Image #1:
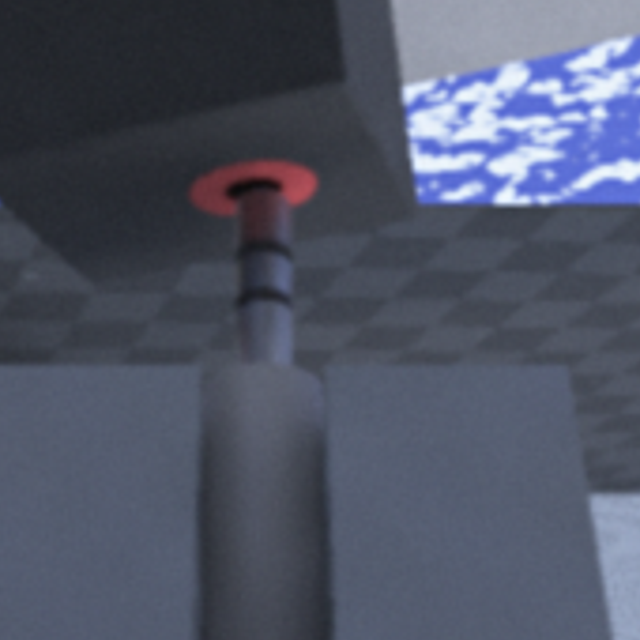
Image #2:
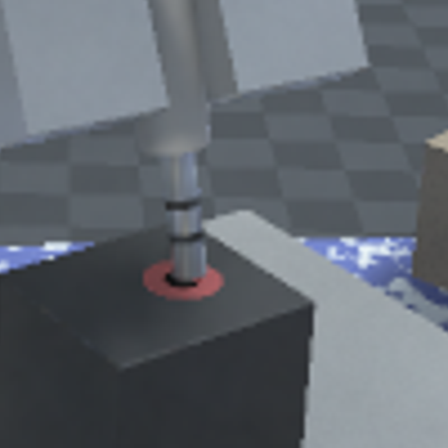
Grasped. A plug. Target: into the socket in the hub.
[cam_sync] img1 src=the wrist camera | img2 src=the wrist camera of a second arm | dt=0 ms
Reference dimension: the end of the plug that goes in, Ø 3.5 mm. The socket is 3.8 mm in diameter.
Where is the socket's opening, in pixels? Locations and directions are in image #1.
(253, 189)
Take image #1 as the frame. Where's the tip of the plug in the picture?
(263, 199)
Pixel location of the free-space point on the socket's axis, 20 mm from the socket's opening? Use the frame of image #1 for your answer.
(286, 494)
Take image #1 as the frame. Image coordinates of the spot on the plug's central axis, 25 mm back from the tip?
(263, 560)
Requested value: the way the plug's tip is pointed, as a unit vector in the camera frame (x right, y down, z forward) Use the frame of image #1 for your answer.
[0.00, -0.88, 0.48]
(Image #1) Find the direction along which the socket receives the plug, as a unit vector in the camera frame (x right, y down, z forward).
[-0.10, -0.95, 0.29]
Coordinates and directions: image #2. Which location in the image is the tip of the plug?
(190, 278)
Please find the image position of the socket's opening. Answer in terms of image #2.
(182, 279)
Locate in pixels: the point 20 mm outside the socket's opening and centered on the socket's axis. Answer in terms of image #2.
(193, 96)
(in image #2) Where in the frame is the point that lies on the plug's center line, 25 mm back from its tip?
(163, 36)
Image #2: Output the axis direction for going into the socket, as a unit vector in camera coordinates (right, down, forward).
[-0.07, 0.94, 0.33]
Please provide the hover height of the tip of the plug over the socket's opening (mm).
0.4 mm
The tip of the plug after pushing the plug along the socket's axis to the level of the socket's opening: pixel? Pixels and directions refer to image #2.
(190, 282)
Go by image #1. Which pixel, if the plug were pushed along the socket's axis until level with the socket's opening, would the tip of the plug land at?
(262, 192)
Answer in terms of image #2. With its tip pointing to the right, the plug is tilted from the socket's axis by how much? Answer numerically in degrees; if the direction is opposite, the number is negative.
+10
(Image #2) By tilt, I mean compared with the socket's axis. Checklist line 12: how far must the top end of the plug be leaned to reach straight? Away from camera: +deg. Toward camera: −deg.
-8°
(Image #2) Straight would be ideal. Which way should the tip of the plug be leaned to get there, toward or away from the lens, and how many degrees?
Away from the lens, 8°
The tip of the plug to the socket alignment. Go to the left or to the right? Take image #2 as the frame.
Left
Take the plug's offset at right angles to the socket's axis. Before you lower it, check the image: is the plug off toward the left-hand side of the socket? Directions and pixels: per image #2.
No
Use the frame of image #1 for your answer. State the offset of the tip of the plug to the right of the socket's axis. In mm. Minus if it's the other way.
+0.6
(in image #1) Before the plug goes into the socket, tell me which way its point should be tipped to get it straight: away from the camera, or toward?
Toward
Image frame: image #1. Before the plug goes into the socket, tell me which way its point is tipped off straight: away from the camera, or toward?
Away
